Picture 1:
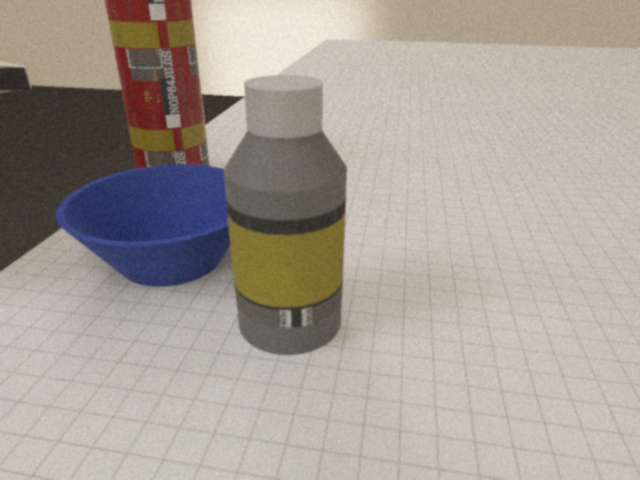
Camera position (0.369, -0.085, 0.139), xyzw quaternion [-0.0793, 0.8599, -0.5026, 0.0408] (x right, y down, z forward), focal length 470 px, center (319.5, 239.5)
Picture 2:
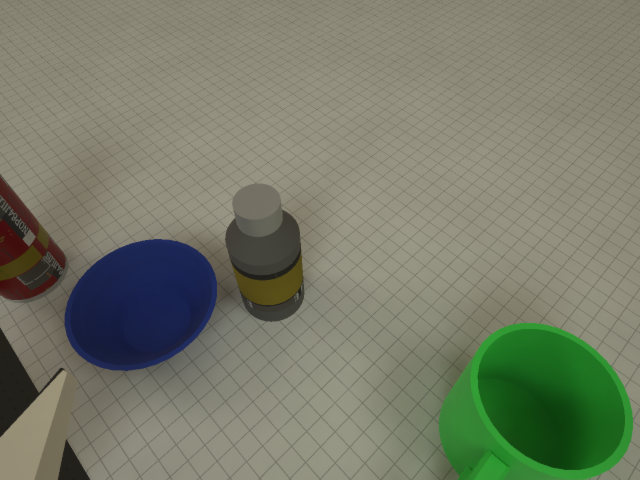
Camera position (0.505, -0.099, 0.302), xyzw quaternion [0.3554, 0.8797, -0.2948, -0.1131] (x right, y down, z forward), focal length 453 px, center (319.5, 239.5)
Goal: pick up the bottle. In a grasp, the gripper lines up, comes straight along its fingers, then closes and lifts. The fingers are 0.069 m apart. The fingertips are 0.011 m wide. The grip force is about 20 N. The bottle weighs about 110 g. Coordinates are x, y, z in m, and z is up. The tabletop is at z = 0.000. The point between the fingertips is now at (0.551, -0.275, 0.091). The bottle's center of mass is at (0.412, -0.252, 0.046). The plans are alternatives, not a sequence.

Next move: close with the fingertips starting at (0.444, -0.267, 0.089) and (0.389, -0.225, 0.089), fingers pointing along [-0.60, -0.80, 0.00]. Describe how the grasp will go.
It slips out of the fingers as they lift.

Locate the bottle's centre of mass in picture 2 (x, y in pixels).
(267, 260)

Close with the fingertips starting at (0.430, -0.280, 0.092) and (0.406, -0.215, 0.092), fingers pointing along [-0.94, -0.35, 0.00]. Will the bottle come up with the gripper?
No

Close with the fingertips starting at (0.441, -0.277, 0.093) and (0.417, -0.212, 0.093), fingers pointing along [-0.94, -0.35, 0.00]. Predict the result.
The fingers miss it, and close on air.

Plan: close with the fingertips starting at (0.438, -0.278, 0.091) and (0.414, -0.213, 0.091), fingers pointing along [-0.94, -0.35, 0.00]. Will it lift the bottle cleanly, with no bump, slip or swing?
No

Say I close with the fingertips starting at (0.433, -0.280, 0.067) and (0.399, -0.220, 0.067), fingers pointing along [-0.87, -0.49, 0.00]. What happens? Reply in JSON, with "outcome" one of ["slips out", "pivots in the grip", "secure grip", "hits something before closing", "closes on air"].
{"outcome": "secure grip"}
